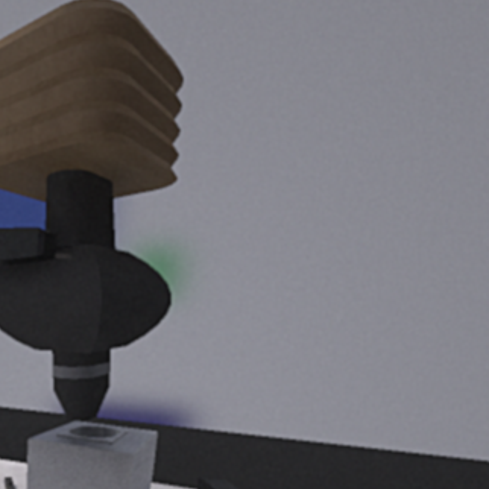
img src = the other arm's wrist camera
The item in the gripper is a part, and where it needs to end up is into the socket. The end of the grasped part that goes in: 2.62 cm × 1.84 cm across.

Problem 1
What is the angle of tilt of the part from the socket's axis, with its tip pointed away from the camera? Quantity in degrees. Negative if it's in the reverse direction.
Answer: 6
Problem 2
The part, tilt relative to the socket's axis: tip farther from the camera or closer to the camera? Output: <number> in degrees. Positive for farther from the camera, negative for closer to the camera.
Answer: 6
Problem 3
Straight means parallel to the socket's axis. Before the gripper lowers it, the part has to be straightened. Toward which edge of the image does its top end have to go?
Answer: Right
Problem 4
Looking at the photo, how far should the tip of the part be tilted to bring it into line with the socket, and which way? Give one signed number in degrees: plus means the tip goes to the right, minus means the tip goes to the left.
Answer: -4°
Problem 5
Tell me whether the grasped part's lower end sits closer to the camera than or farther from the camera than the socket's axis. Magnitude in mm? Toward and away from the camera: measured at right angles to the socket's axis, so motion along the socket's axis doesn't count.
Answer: Unclear from this view: probably between 12.0 mm closer and 2.0 mm farther. A closer look or another angle would help.
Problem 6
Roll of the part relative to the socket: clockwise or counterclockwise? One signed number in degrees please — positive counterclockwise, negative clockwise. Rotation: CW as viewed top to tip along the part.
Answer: -14
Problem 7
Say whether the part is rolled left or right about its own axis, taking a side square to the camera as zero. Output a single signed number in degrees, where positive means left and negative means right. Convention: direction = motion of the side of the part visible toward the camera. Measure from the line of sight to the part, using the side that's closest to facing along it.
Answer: 34
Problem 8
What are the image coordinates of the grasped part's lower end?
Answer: (82, 416)
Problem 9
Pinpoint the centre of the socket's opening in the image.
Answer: (94, 431)
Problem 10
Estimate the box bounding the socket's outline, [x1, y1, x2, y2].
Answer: [69, 425, 119, 437]
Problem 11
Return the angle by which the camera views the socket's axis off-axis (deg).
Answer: 79°
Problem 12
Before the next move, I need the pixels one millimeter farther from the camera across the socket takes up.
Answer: 0.4
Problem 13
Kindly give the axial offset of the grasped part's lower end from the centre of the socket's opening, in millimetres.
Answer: 5.6 mm
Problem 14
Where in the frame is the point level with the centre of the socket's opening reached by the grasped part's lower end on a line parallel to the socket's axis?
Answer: (81, 430)
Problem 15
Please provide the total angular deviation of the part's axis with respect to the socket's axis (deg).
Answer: 8°
